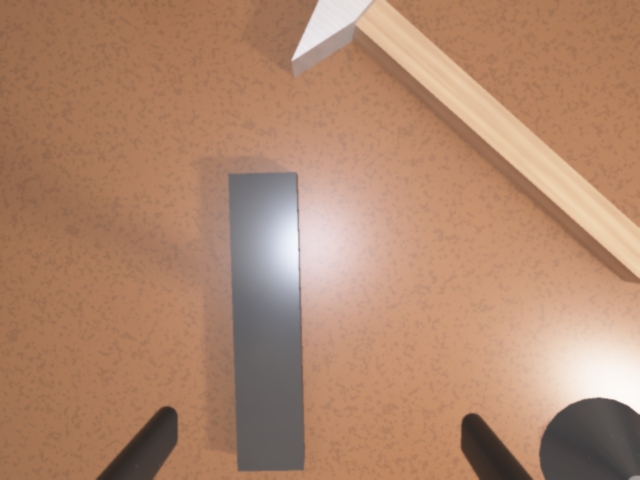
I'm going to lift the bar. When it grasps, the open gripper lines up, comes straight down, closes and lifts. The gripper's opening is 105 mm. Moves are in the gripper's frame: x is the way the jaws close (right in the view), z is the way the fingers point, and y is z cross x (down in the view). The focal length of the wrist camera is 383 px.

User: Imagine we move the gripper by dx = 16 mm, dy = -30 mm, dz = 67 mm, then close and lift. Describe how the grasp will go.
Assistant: A finger hits the bar on the way in.

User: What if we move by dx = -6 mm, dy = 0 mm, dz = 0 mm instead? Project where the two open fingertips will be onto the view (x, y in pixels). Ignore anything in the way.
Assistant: [162, 426] and [442, 432]

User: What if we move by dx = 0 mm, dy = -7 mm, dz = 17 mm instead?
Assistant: [194, 390] and [445, 395]
